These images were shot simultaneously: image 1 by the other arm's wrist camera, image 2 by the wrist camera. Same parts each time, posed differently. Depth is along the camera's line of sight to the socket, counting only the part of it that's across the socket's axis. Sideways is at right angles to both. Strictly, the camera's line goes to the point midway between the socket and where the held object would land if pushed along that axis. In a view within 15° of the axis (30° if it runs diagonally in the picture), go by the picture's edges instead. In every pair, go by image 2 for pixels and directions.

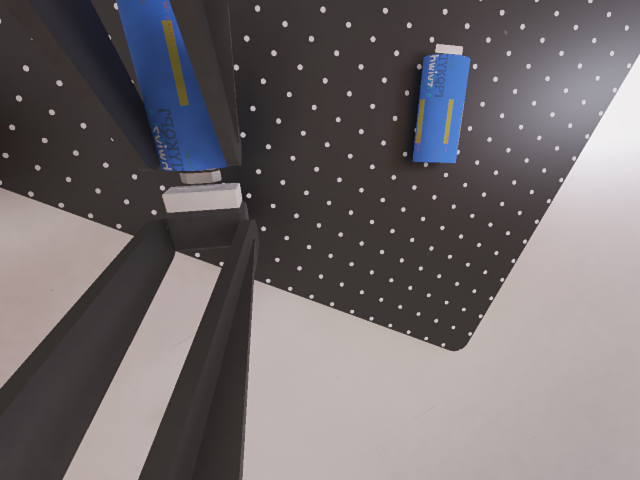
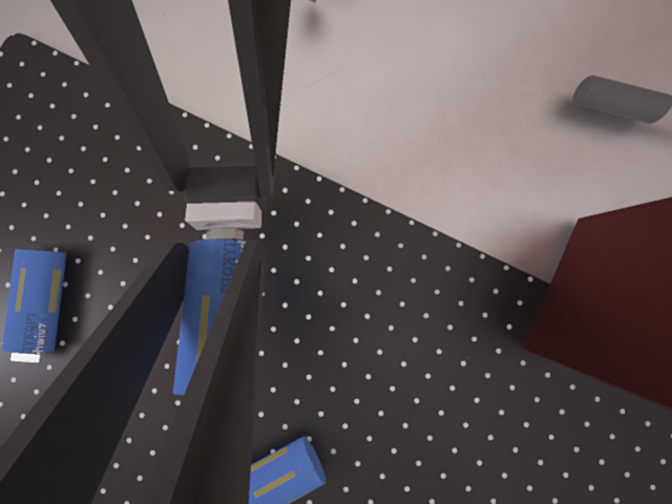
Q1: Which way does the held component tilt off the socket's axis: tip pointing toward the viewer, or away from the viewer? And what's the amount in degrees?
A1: 0°
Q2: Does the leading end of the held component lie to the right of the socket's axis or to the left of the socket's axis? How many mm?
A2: 0 mm
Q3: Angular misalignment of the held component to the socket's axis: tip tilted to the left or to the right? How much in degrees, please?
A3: 0°
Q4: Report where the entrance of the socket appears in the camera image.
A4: [224, 224]

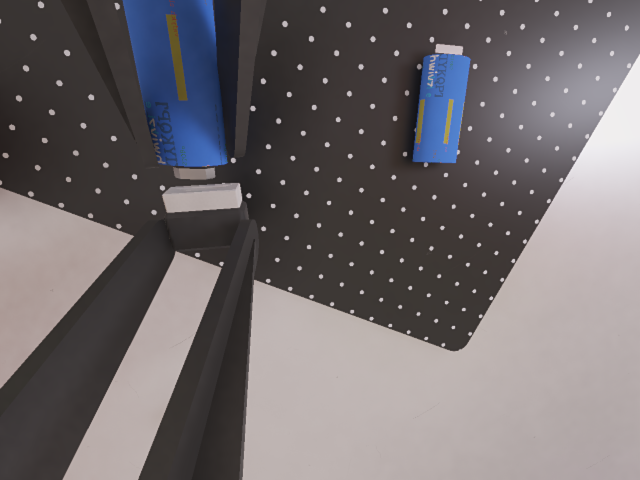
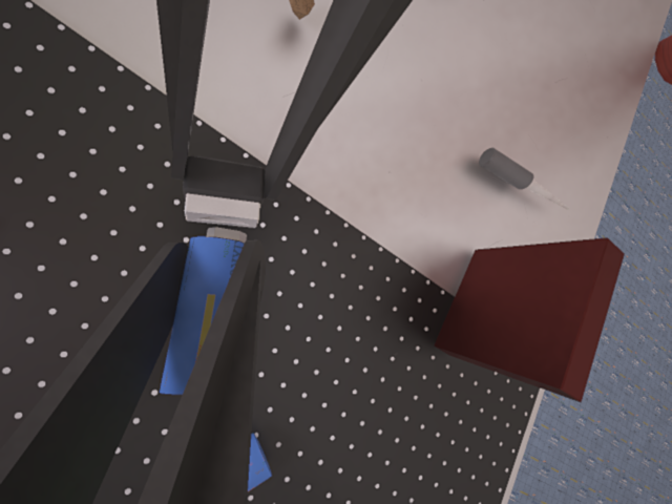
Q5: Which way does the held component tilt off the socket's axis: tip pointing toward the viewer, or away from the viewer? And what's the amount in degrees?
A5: 0°
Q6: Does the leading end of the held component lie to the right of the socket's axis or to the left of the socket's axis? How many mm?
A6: right, 2 mm
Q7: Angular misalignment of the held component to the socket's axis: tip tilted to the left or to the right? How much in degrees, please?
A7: right, 4°
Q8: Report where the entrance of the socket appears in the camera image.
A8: [222, 220]

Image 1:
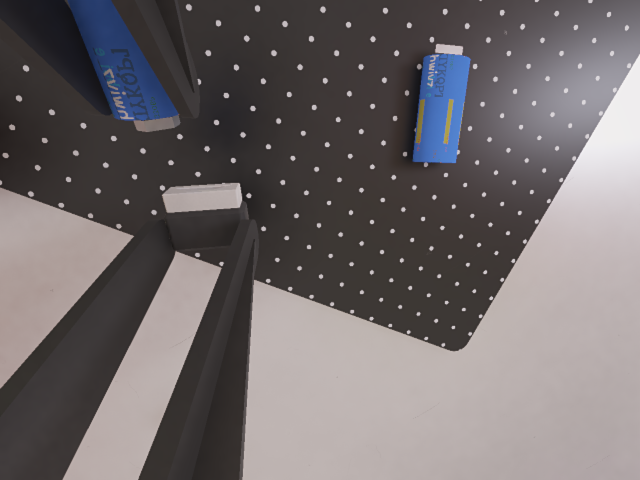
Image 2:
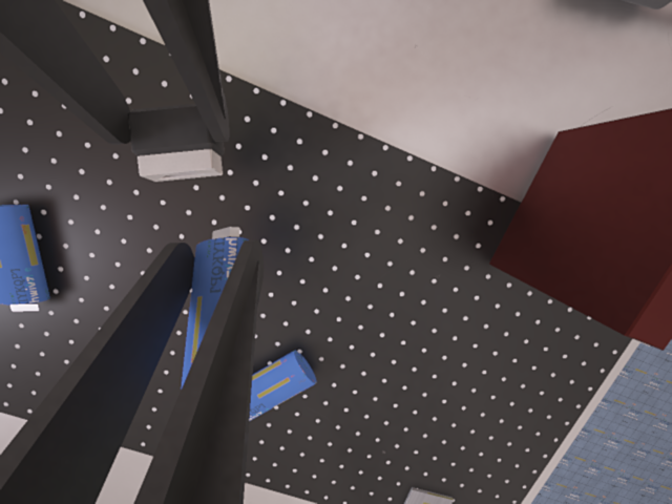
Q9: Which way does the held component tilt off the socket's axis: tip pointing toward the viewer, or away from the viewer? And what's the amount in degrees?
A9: away, 15°
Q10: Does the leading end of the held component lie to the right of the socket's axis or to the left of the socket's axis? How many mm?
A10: right, 12 mm
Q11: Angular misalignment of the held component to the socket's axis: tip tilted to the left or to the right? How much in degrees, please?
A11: right, 10°
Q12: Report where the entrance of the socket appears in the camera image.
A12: [182, 175]

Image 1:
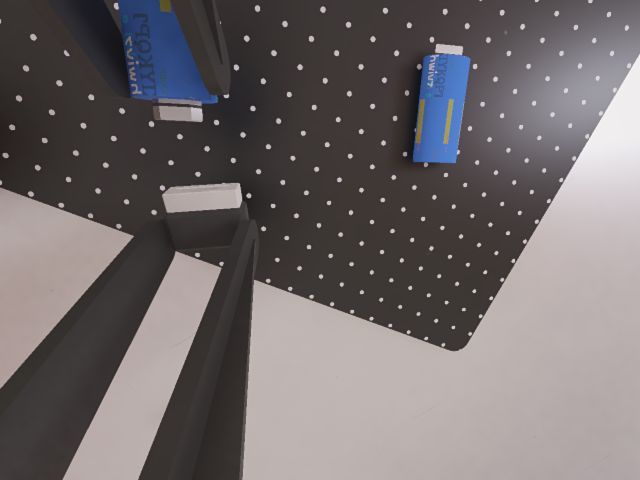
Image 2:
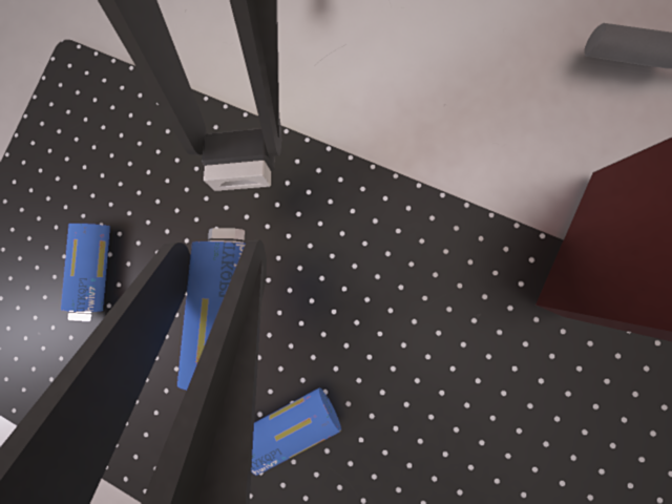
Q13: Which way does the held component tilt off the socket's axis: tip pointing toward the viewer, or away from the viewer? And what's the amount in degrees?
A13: toward, 10°
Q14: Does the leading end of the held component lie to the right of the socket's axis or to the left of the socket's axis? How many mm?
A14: left, 4 mm
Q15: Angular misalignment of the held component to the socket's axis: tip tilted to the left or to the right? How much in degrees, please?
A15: right, 1°
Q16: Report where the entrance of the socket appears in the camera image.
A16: [237, 183]

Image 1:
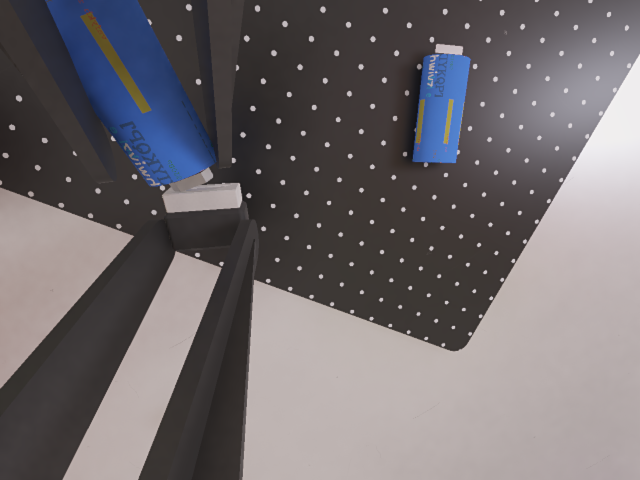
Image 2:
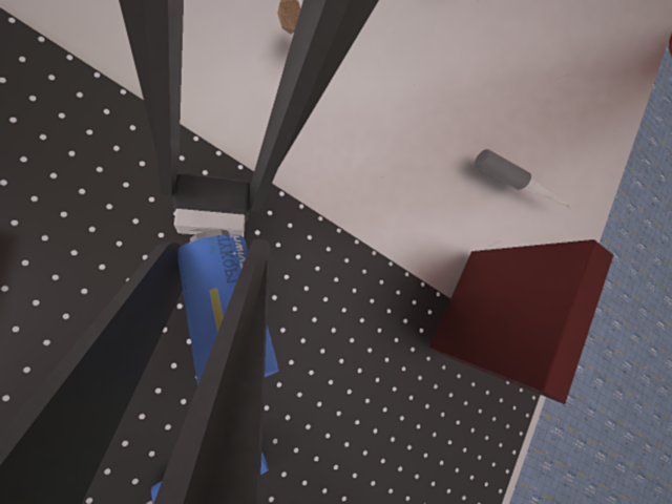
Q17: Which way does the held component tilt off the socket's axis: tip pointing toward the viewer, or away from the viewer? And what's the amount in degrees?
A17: away, 14°
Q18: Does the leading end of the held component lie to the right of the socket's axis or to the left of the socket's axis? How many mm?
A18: left, 1 mm
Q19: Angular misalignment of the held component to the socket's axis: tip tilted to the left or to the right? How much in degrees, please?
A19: left, 14°
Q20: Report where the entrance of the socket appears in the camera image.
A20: [210, 231]
